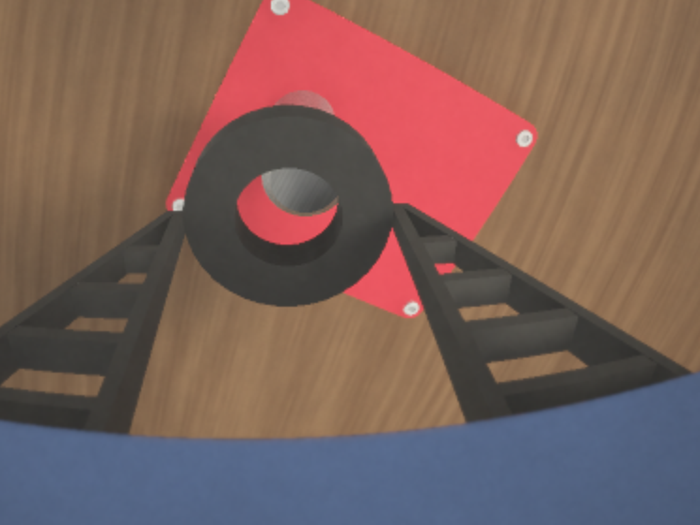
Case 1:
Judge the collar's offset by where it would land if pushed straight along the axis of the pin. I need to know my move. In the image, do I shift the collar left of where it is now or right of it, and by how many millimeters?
Right of it, 4.4 mm

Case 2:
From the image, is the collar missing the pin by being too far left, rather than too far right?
Yes
